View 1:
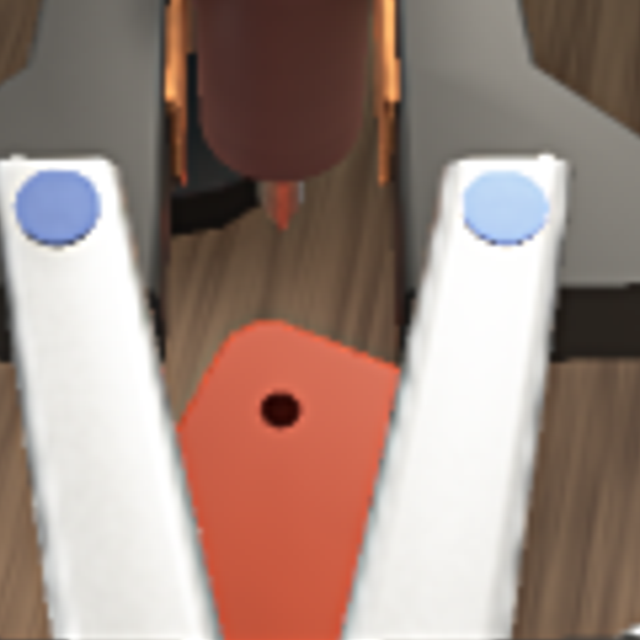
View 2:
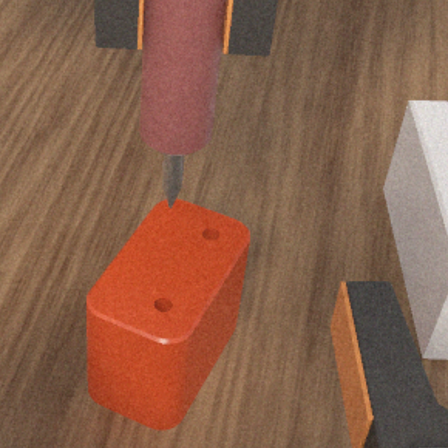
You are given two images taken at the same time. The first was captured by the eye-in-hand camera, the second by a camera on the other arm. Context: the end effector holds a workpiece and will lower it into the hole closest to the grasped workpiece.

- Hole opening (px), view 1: [280, 409]
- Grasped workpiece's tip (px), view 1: [281, 228]
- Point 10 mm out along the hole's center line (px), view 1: [280, 363]
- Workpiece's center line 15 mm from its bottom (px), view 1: [281, 125]
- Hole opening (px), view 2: [163, 304]
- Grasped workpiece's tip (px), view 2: [170, 207]
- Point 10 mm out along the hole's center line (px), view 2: [165, 269]
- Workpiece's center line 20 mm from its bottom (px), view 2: [177, 114]
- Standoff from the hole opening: 29 mm
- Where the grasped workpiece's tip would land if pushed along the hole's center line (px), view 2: [162, 316]
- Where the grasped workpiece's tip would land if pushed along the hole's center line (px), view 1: [281, 380]
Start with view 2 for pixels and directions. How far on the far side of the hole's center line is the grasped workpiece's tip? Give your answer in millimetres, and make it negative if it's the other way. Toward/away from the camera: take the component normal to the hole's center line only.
-3
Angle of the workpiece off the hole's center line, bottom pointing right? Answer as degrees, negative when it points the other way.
0
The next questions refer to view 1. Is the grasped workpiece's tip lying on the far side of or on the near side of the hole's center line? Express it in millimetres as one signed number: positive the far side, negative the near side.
3
